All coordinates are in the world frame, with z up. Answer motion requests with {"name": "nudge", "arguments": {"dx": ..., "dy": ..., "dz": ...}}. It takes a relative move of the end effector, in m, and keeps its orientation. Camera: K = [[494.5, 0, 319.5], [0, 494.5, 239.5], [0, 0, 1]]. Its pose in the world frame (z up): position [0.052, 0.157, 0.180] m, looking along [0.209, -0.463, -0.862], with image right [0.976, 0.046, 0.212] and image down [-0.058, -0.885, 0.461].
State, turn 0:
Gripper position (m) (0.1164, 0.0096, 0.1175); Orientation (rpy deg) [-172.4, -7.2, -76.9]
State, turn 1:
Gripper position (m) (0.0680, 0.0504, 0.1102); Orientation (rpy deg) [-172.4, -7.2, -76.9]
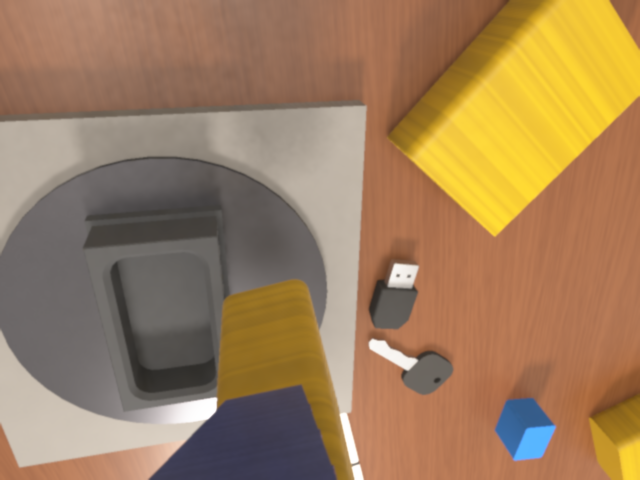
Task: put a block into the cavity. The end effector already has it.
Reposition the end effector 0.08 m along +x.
{"name": "nudge", "arguments": {"dx": 0.0800, "dy": 0.0000, "dz": 0.0000}}
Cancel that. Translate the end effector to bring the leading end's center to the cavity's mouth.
{"name": "nudge", "arguments": {"dx": -0.0378, "dy": -0.0046, "dz": -0.0259}}
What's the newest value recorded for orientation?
[-172.4, -7.2, -76.9]
